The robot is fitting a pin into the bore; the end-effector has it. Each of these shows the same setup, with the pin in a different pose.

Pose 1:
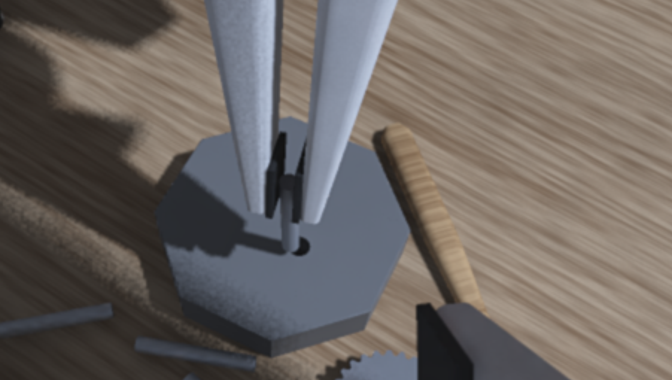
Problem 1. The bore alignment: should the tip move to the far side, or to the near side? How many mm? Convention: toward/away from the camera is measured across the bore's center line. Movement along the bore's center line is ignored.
Far side, 2.2 mm
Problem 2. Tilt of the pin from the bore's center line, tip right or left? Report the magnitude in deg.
Right, 3°
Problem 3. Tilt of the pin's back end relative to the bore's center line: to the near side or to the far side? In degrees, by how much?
Near side, 2°
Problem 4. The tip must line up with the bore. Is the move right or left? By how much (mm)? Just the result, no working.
Right, 2.9 mm
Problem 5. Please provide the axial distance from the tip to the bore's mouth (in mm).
4.8 mm

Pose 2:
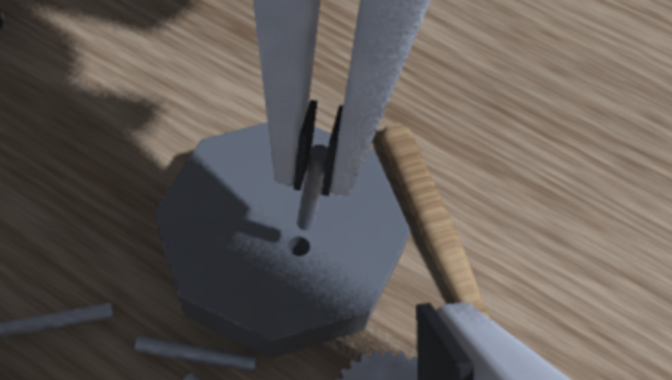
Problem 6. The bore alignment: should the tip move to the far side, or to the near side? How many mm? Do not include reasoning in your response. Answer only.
Near side, 0.8 mm
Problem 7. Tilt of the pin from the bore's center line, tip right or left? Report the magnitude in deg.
Left, 3°
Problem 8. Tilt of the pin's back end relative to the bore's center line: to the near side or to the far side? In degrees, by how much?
0°
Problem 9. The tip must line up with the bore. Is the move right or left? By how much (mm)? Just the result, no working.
Left, 1.3 mm
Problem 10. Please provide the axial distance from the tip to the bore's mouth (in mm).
15.2 mm

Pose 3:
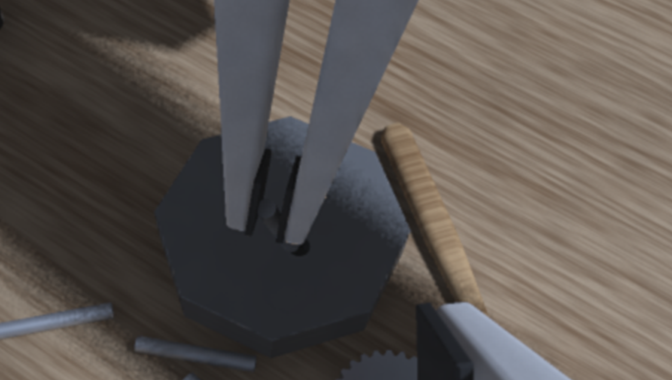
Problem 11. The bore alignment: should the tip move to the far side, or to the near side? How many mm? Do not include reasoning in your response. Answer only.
Far side, 3.5 mm
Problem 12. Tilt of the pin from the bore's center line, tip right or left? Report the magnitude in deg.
Right, 11°
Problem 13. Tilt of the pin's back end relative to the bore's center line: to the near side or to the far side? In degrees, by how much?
Near side, 14°
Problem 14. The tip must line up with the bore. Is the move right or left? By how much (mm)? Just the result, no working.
Right, 2.8 mm
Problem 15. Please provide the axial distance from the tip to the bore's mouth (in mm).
7.8 mm

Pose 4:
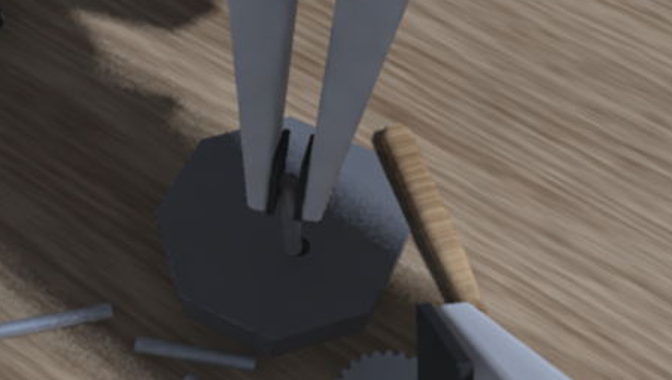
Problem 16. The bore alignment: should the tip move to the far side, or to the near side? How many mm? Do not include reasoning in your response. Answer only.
Far side, 3.3 mm
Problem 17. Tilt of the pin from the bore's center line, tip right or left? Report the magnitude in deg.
Right, 4°
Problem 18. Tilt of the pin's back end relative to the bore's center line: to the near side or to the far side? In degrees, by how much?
Far side, 1°
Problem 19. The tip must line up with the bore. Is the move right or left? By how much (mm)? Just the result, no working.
Right, 1.9 mm
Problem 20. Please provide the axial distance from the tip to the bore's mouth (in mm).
4.5 mm

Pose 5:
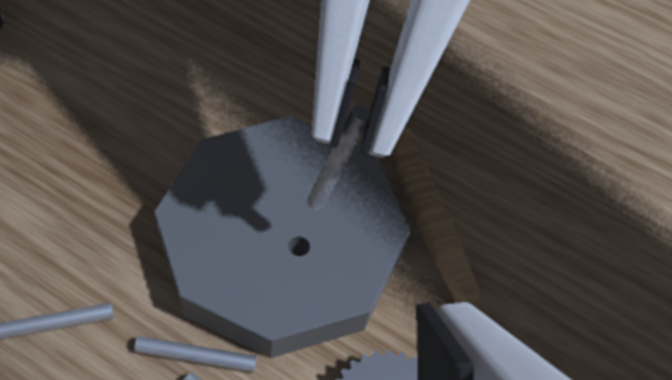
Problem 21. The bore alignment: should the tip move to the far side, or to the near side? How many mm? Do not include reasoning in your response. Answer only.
Near side, 2.6 mm
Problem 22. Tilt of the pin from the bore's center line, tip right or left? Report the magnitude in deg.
Left, 14°
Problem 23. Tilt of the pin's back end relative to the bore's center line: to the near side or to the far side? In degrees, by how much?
Far side, 10°
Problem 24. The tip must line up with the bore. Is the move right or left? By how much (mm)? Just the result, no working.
Left, 3.7 mm
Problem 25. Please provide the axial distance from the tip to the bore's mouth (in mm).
25.4 mm
